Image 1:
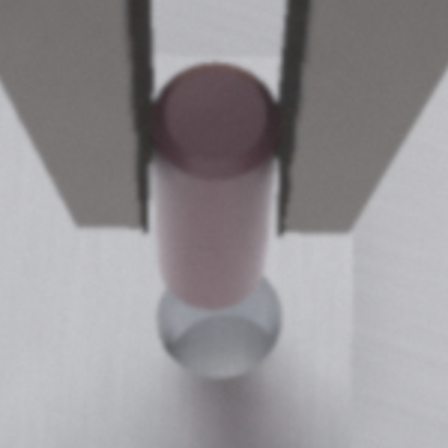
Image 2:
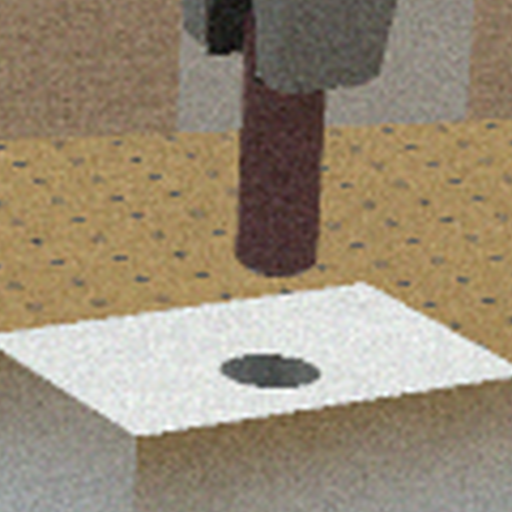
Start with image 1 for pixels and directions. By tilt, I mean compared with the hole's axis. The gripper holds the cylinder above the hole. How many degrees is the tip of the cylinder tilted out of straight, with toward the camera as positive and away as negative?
-3°

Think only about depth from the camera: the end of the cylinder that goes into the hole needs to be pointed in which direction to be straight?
Toward the camera

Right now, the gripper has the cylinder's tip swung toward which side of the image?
Left

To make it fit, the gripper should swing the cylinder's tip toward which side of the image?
Right
